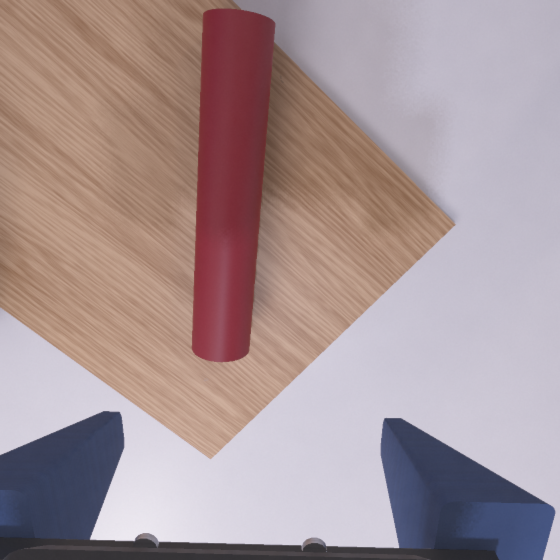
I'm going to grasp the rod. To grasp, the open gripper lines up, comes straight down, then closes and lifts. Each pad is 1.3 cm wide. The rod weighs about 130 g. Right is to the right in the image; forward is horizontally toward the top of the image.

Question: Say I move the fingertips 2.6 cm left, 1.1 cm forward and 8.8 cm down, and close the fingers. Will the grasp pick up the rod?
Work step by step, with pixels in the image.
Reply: Open fingertips: (132, 304) and (297, 307)
Their height above the table: 3.0 cm
Way in: clear.
The fingers overlap it by 0.3 cm from their tips.
They meet a corner or a slope.
That's too steep for friction to hold.
Answer: No
